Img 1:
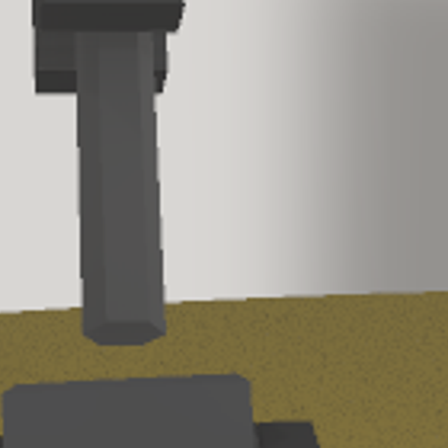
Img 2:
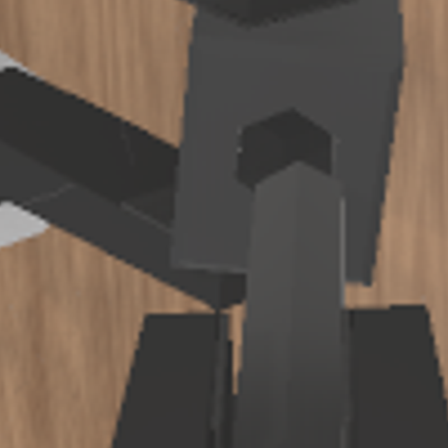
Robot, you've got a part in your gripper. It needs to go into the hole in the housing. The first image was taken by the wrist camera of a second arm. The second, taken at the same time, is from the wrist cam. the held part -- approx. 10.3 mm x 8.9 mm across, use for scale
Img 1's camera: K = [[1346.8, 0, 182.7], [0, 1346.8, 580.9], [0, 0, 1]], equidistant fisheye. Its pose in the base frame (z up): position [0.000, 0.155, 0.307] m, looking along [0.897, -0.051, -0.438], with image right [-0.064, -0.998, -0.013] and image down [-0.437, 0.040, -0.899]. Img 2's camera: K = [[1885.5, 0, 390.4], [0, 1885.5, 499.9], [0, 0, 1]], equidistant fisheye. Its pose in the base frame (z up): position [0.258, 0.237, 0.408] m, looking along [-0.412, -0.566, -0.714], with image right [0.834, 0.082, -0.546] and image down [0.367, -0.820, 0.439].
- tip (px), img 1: (124, 334)
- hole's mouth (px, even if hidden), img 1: (118, 403)
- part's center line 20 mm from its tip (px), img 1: (119, 187)
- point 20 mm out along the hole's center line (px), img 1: (113, 249)
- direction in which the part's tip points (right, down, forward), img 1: [0.05, 0.99, -0.15]
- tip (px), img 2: (300, 206)
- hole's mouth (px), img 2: (286, 158)
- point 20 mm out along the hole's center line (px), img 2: (280, 243)
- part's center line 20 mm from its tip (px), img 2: (296, 298)
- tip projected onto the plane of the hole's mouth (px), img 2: (302, 168)
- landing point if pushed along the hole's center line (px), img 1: (127, 407)
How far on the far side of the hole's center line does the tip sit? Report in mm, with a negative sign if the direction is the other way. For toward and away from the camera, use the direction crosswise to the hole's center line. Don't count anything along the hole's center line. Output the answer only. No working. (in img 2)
1.0
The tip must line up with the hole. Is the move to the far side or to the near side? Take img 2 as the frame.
near side
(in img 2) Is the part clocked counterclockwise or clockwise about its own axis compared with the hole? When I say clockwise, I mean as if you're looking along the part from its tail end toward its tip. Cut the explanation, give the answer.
counterclockwise
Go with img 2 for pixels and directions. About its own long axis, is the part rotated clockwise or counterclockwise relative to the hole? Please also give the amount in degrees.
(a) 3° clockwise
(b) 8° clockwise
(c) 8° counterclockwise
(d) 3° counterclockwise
c
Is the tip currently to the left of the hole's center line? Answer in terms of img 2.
no
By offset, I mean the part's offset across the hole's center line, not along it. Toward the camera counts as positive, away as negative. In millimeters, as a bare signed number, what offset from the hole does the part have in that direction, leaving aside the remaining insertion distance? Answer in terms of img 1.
-1.8
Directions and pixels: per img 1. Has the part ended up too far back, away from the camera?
Yes
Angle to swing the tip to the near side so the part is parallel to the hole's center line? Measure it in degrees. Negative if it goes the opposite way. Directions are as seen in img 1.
0
